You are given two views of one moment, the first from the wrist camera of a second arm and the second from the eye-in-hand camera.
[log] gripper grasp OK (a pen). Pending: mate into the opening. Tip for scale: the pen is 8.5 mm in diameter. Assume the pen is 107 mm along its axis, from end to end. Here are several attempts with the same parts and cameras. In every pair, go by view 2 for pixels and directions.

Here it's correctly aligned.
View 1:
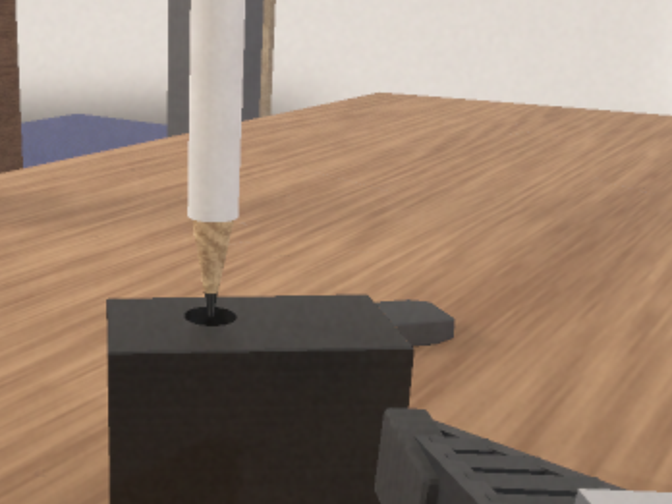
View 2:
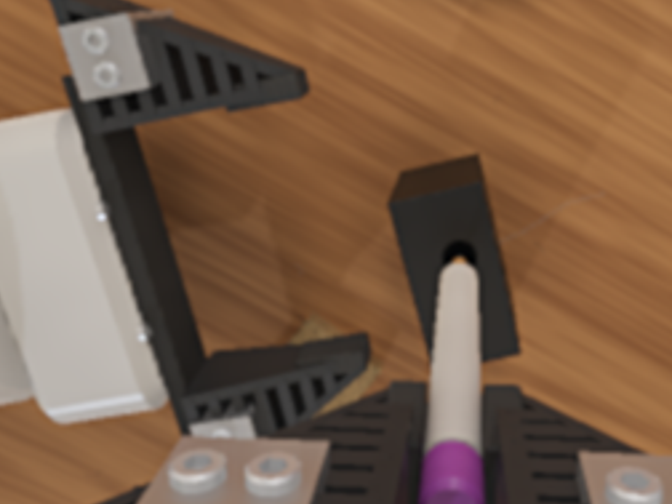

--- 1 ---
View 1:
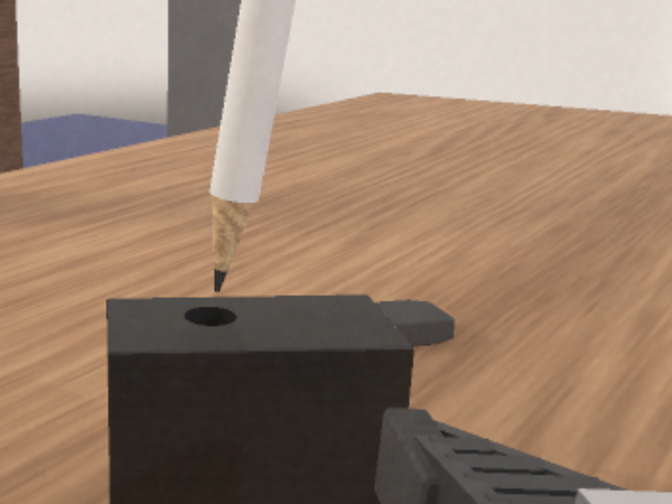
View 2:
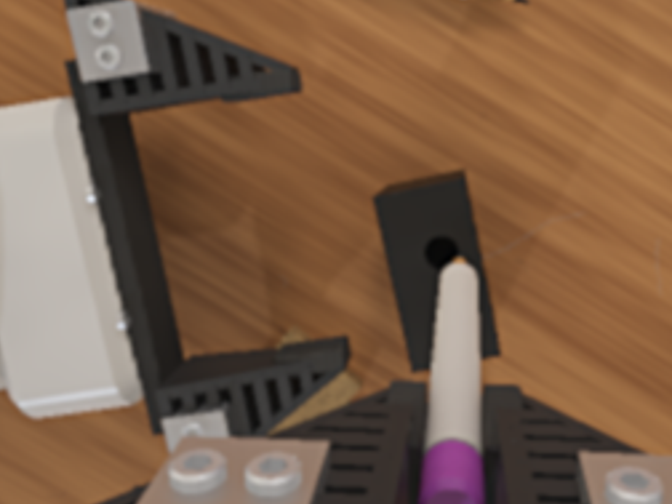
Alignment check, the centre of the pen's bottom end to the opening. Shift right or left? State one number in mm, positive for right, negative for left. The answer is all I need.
-4.7

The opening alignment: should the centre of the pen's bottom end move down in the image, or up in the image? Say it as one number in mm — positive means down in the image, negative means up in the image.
-0.7

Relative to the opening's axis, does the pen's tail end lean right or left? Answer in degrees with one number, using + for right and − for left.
0

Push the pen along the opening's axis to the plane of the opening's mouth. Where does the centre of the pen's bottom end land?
(459, 255)

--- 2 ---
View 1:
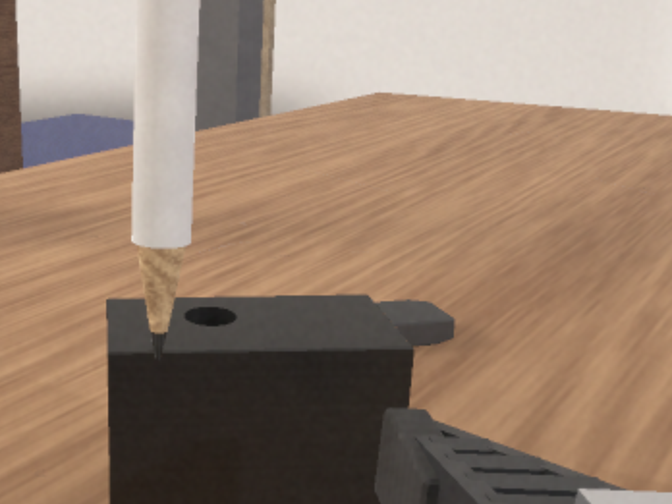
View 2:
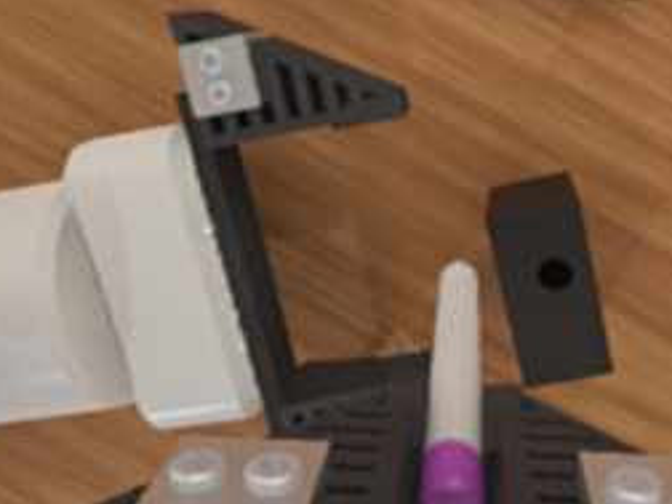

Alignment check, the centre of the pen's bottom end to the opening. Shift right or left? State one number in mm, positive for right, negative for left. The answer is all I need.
24.9

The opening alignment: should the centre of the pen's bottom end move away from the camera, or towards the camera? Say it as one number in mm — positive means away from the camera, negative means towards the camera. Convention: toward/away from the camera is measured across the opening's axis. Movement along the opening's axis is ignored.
5.1

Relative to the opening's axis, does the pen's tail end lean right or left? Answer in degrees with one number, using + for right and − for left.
3

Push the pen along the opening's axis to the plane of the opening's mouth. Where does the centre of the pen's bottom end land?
(460, 254)
